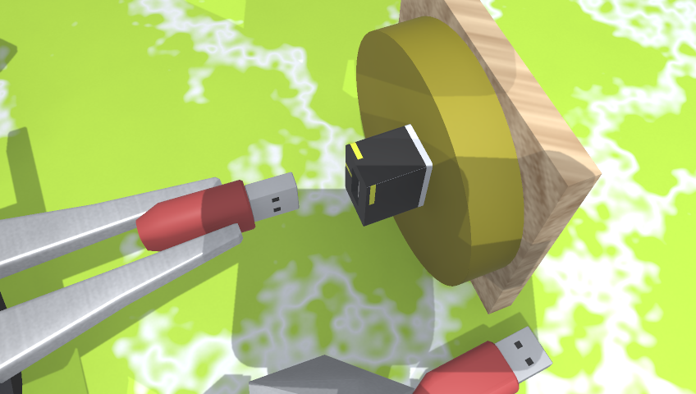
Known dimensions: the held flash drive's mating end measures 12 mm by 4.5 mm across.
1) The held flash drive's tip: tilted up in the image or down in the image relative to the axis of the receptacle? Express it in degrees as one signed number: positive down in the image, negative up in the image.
2

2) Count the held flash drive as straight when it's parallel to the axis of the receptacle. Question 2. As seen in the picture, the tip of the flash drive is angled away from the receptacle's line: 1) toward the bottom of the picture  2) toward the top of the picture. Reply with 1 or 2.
1

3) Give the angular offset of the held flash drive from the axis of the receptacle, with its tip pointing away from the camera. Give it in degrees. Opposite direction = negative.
-1

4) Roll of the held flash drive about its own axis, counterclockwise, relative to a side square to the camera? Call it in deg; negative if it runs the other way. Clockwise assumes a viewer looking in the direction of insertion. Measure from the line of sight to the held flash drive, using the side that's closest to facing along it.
28

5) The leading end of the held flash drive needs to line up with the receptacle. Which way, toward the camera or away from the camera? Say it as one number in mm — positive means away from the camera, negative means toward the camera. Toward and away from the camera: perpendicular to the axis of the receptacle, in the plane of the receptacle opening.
-2.0

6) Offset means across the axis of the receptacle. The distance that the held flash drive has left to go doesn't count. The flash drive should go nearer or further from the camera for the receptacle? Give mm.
Nearer, 2.0 mm.

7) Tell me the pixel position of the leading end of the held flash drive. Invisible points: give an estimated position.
(295, 190)

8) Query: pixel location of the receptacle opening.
(355, 187)

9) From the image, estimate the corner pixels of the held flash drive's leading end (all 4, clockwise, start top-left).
(291, 171), (297, 186), (299, 209), (294, 194)

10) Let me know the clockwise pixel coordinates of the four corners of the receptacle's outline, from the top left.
(351, 166), (359, 182), (358, 206), (351, 191)

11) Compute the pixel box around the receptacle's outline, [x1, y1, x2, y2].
[351, 166, 359, 206]

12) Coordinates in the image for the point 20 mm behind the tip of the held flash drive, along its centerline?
(217, 213)

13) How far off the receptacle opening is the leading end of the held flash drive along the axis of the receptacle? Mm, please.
14.2 mm

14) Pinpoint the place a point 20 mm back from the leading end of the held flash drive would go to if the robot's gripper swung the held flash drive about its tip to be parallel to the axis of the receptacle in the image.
(218, 216)

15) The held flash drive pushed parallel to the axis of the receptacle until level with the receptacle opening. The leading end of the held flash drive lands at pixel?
(348, 172)
